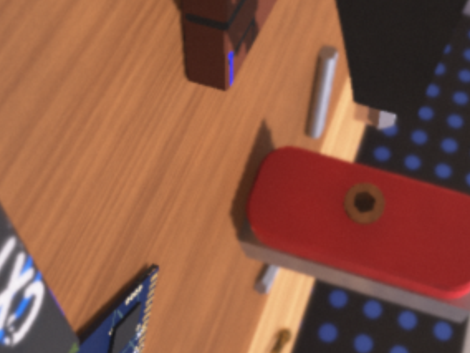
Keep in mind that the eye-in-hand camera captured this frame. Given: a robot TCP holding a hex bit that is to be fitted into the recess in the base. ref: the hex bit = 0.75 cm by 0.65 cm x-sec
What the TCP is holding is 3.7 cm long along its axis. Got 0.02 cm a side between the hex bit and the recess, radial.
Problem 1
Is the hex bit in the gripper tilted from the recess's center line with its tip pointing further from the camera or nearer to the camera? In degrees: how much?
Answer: Unclear from this view: probably between 7 degrees nearer and 36 degrees further. A closer look or another angle would help.
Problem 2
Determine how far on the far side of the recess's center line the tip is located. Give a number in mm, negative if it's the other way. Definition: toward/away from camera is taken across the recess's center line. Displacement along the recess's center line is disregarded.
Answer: 2
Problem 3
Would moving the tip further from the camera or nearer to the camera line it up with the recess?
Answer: Nearer
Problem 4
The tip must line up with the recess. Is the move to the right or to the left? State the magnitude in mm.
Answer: 2 mm left
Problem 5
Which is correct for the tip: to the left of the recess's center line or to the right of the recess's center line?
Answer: Right
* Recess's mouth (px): (364, 202)
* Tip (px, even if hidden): (381, 116)
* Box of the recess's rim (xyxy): [353, 191, 375, 212]
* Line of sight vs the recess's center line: 16 degrees
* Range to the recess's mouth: 25.2 cm
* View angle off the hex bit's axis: 20 degrees
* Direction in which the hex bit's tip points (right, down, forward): [0.01, 0.38, 0.93]
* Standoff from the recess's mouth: 70 mm
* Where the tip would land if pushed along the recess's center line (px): (370, 196)
